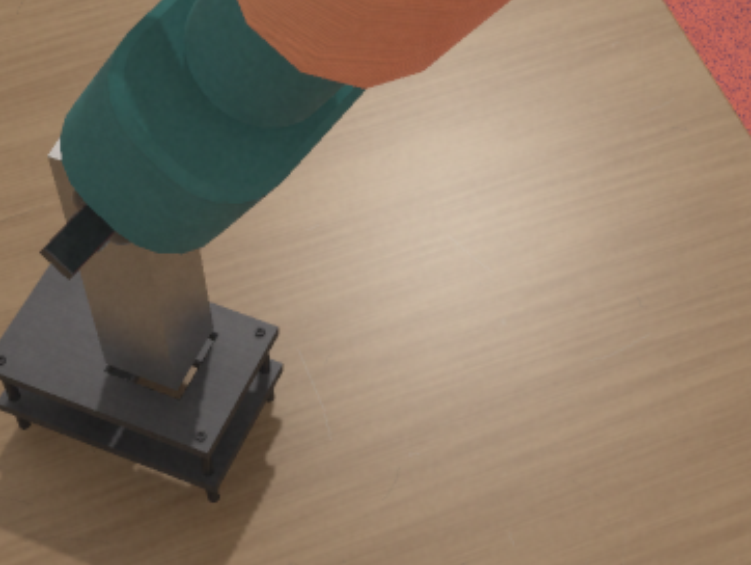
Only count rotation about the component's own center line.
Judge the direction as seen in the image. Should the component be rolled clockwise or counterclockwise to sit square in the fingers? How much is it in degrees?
11° clockwise
